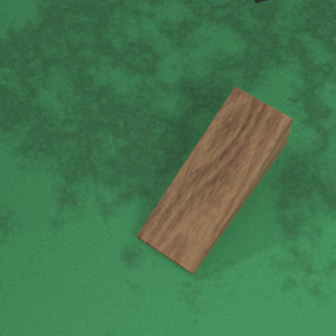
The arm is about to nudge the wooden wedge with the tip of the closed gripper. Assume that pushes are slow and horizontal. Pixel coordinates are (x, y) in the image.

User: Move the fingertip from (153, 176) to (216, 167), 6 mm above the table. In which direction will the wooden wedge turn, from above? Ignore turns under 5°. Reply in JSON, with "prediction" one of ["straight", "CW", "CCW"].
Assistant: {"prediction": "CCW"}
